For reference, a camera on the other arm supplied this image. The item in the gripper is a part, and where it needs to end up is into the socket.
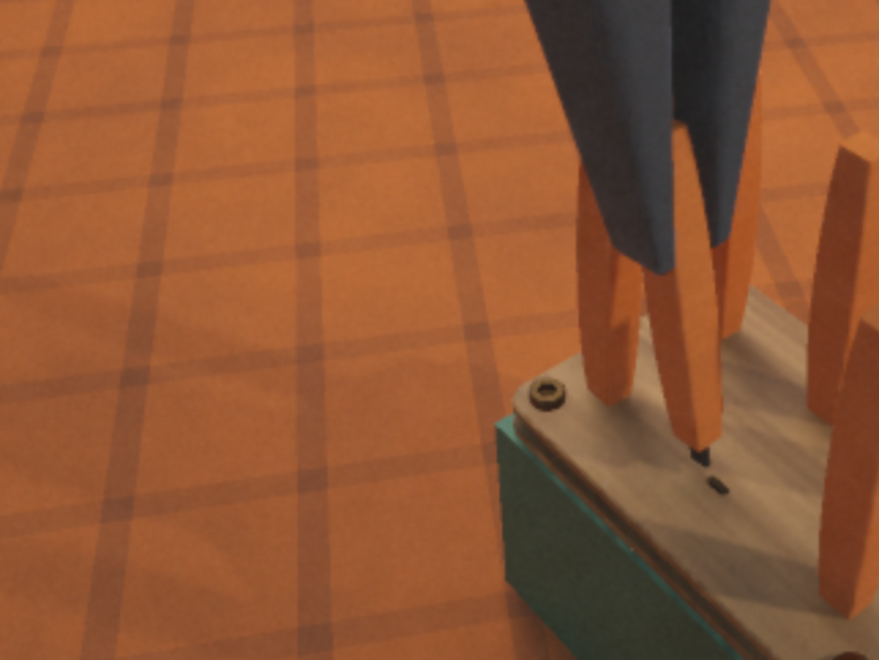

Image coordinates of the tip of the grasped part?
(701, 461)
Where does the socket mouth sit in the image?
(717, 485)
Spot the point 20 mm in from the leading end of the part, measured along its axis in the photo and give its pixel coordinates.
(688, 356)
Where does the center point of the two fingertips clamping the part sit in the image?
(671, 248)
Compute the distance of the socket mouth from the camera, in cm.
21.2 cm
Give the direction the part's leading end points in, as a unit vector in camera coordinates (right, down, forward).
[0.12, 0.88, 0.45]
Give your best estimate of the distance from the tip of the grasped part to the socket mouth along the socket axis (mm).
2.7
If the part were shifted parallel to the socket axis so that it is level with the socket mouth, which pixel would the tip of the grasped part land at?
(700, 472)
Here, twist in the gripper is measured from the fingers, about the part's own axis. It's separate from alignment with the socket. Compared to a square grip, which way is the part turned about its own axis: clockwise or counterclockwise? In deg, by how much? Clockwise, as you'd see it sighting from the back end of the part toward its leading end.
Unclear from this view: somewhere between 22.0° clockwise and 11.0° counterclockwise. A closer look or another angle would help.
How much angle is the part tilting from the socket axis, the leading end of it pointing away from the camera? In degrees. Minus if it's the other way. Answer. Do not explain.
-7.9
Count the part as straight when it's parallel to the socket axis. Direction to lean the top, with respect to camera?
Toward the camera.
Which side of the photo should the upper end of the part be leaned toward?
The right.
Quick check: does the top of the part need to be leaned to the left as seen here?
No.
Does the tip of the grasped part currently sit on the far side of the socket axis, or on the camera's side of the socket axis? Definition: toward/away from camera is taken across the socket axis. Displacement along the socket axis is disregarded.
Far side
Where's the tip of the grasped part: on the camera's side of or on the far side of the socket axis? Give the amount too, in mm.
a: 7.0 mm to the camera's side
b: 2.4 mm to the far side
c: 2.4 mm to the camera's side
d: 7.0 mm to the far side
b
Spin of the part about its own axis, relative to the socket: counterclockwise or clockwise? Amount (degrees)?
Can't tell exactly from this view: somewhere between 7.0° clockwise and 26.0° counterclockwise. I'd look again from closer, or from another side.
